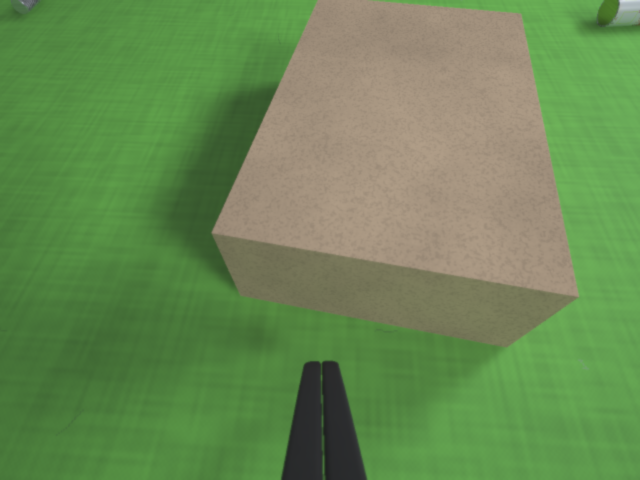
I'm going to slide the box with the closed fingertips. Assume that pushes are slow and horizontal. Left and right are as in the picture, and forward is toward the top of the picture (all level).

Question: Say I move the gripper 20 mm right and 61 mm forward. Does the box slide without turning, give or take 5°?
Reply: Yes

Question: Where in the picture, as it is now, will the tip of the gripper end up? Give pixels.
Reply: [368, 220]

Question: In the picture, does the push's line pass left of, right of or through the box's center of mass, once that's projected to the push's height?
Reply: Through it

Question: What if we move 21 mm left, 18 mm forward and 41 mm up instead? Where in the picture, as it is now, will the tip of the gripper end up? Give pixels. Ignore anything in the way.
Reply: [243, 259]

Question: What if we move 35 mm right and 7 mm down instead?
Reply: [421, 371]

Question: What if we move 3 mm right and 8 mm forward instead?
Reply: [329, 344]

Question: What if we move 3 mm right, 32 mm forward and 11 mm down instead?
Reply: [328, 294]

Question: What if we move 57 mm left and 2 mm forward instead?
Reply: [154, 361]

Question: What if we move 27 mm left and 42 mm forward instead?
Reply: [253, 258]
